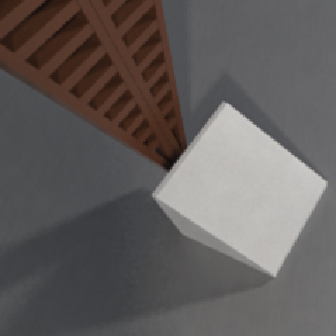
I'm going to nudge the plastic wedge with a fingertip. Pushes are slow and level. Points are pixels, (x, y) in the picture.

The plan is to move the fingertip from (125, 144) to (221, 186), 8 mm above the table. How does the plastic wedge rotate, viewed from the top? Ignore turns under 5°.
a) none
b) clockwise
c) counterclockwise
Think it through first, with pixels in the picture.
In the picture, it goes mostly right.
The center of mass is at (238, 190). Projected to the push's height, it's at (240, 195).
The push's line passes through the center of mass.
Pushing right, through the center of mass, slides it with almost no turn.
Answer: a
